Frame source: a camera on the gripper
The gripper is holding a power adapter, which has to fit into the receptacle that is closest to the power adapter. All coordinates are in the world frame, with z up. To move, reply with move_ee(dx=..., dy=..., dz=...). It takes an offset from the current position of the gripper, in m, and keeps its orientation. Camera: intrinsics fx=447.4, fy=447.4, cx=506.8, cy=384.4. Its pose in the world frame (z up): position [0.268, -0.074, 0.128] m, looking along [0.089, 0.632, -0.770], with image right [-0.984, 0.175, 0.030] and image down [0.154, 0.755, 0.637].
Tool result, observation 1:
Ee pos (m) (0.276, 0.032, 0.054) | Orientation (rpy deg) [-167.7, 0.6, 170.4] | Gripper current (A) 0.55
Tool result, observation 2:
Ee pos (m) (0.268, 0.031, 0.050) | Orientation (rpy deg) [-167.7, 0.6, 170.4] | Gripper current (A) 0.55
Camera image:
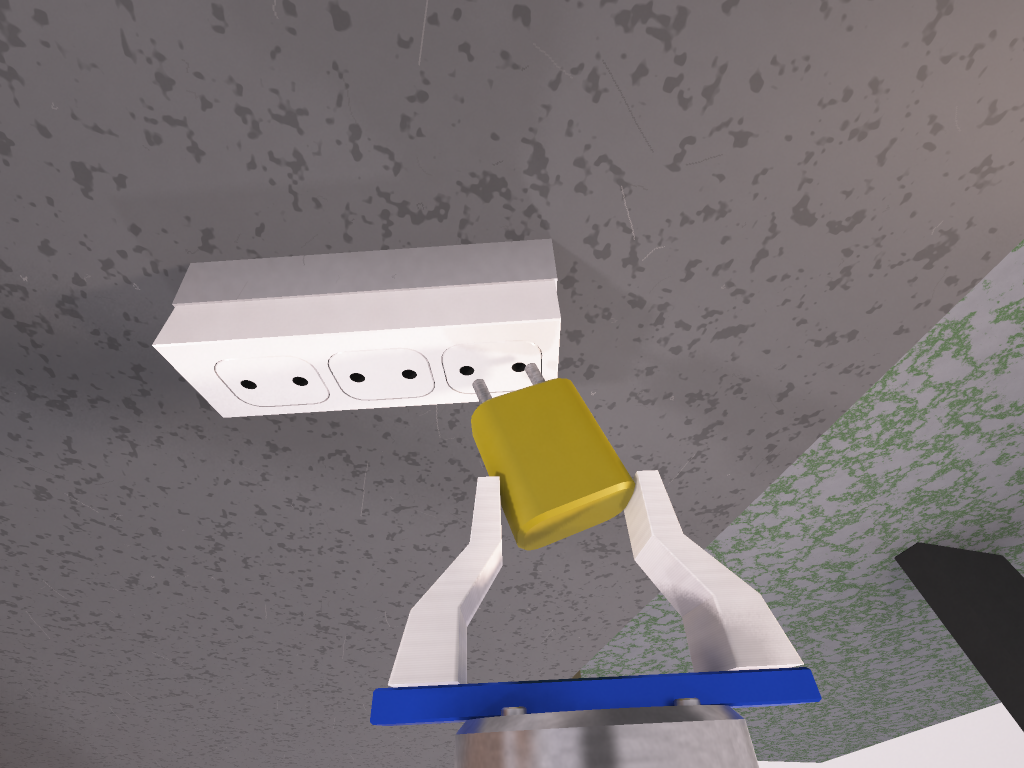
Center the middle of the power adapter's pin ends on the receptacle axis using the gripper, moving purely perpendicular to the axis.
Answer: move_ee(dx=0.005, dy=0.005, dz=-0.001)
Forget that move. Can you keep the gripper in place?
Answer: move_ee(dx=0.000, dy=0.000, dz=0.000)
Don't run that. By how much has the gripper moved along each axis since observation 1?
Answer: (-0.008, -0.001, -0.004)
